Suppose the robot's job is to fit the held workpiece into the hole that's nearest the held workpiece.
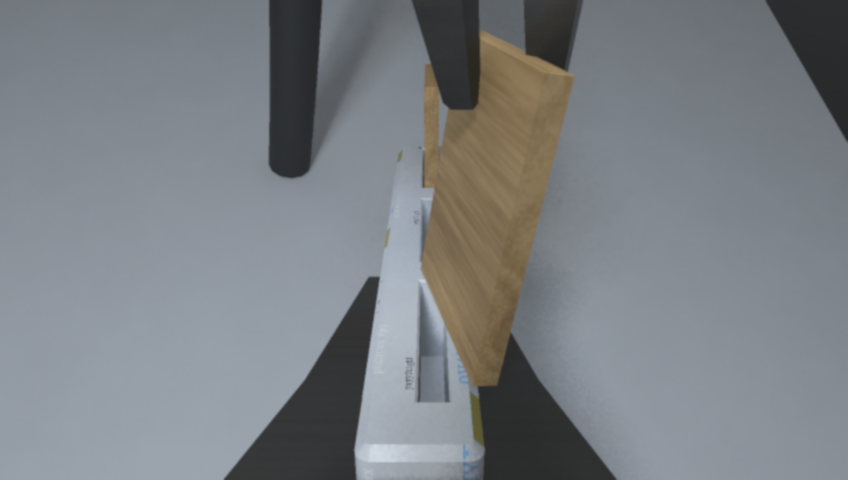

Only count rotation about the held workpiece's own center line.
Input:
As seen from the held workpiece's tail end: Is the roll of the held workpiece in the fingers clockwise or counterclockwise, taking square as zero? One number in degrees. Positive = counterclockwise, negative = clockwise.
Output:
32

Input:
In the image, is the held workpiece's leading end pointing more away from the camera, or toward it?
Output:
Away

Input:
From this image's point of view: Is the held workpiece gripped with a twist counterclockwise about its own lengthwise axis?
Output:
Yes

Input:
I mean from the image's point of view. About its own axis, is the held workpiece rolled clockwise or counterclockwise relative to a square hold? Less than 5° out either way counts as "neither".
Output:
Counterclockwise

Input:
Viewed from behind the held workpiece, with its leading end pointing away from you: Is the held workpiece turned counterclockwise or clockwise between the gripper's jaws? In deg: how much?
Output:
32° counterclockwise
